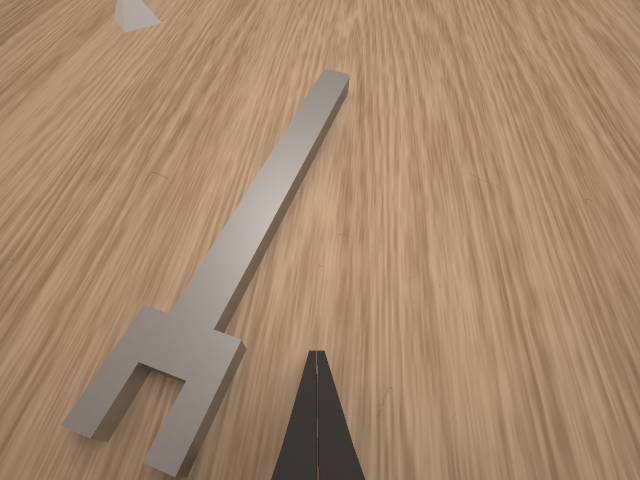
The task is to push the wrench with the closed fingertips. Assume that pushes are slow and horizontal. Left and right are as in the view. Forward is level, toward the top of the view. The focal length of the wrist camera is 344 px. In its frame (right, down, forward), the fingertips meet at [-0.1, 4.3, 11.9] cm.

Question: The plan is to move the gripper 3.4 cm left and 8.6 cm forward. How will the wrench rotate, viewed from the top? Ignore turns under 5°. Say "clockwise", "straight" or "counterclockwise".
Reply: straight

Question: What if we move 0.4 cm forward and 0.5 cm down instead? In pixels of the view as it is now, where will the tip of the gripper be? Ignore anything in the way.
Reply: [317, 356]
